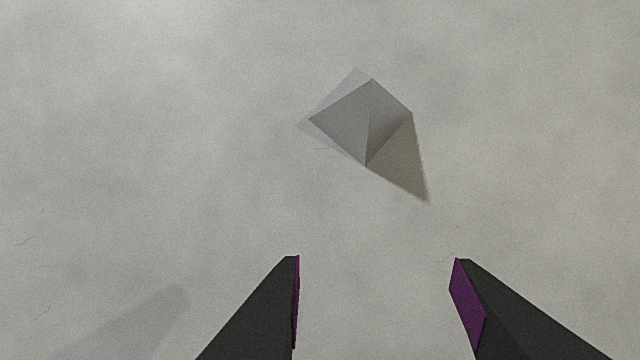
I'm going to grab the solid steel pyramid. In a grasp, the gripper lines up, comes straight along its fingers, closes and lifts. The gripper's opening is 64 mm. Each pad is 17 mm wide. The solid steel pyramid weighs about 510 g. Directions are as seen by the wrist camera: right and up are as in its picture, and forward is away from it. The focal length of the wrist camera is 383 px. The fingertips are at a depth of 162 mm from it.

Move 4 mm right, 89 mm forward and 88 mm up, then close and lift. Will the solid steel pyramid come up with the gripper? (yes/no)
no

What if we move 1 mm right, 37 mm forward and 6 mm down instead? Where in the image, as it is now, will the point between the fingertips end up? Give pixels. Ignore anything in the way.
(367, 267)

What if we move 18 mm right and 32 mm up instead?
(419, 195)
